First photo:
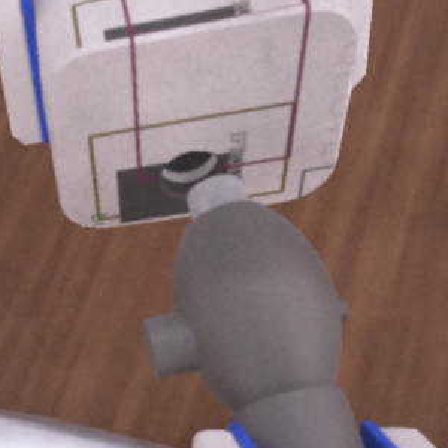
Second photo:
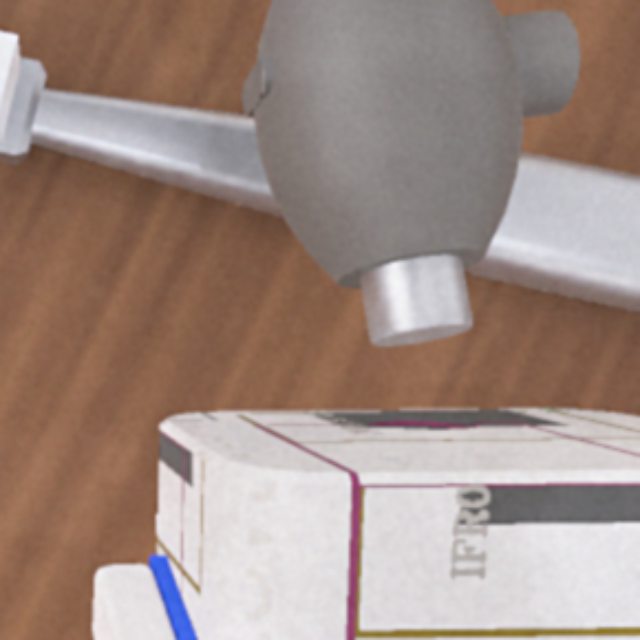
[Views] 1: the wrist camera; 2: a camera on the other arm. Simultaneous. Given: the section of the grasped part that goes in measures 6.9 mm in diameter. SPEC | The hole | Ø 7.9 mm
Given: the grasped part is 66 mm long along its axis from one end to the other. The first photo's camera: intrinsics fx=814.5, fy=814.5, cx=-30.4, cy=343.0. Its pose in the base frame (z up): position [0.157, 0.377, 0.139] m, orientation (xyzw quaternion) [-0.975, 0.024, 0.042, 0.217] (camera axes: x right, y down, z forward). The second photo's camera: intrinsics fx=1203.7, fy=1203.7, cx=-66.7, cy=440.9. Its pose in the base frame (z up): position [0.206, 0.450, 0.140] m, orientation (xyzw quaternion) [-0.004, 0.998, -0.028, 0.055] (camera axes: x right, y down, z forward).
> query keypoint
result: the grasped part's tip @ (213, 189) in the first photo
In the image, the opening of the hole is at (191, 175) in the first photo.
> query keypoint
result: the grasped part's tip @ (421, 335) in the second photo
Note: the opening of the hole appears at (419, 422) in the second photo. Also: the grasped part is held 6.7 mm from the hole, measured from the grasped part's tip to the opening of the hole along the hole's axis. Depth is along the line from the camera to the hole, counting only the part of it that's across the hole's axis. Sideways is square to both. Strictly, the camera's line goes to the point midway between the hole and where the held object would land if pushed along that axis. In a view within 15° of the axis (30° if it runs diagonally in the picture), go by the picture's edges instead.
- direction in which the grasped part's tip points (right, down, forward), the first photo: [-0.16, -0.91, 0.38]
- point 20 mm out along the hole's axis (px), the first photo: (220, 288)
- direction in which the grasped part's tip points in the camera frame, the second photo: [0.11, 0.99, -0.12]
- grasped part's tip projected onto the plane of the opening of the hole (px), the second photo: (416, 428)

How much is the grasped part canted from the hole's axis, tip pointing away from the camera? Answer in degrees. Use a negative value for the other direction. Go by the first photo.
-16

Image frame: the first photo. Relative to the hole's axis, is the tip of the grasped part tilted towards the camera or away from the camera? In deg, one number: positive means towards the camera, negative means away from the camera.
16
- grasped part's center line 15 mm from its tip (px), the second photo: (387, 136)

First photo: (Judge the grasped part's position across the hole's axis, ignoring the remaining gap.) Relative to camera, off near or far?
Near
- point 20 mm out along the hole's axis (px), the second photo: (432, 150)
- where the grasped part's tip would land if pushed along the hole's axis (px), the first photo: (203, 154)

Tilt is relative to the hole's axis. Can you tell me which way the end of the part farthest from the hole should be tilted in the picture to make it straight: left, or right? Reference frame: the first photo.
Left
